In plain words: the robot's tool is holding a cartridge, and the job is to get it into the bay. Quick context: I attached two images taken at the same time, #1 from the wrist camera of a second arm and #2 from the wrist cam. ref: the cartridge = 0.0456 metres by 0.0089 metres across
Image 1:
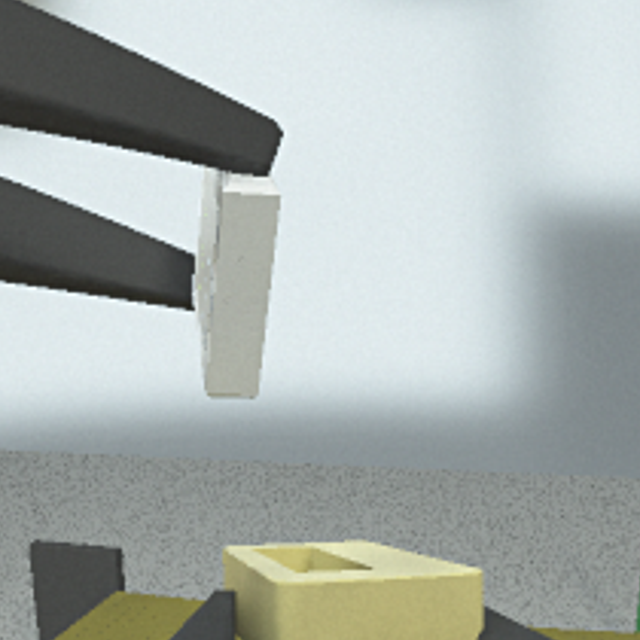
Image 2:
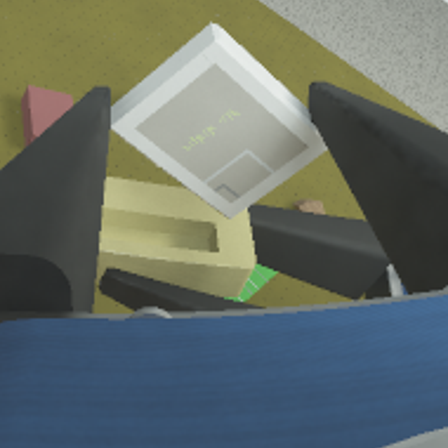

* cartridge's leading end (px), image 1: (221, 344)
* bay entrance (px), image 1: (305, 557)
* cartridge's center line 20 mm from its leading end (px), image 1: (230, 243)
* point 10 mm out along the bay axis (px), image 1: (304, 504)
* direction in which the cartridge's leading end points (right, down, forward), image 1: [-0.10, 0.85, 0.52]
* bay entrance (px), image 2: (141, 227)
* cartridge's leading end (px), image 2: (169, 167)
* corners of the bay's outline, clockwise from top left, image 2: (65, 200), (215, 222), (219, 252), (61, 231)
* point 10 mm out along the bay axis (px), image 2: (148, 206)
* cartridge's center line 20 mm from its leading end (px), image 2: (226, 124)
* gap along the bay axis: 40.6 mm
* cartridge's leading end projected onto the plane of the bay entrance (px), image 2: (137, 262)
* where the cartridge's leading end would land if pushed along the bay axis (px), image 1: (225, 559)
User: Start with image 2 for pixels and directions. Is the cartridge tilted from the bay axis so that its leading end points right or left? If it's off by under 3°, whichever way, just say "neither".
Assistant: left
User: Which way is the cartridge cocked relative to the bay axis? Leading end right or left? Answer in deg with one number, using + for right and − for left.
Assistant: -31.1
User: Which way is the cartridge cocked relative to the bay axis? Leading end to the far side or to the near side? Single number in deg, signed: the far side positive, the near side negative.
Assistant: -11.4
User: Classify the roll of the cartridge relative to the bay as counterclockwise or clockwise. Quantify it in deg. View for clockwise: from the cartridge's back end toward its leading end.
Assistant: 1.3° clockwise
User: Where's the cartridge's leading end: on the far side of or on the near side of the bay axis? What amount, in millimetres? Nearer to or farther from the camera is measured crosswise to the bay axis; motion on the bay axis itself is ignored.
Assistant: 14.8 mm to the near side
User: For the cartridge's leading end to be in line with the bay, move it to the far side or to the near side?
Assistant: far side
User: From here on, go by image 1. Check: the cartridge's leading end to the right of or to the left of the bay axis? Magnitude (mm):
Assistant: 14.9 mm left
